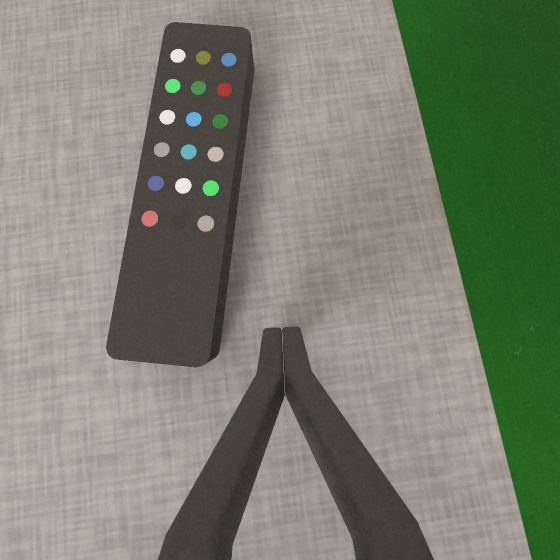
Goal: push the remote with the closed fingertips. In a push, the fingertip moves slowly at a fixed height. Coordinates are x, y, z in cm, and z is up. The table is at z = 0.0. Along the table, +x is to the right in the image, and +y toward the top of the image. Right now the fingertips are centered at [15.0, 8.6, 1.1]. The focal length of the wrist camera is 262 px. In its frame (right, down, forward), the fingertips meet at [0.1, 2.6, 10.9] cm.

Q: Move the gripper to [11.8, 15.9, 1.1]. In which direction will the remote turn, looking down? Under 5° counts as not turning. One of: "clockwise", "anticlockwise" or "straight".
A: straight

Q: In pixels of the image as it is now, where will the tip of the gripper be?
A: [211, 180]
